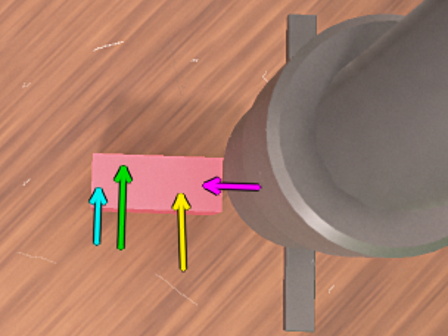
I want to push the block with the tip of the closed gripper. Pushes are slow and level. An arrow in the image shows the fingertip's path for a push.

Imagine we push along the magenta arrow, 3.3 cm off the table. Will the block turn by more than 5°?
No.
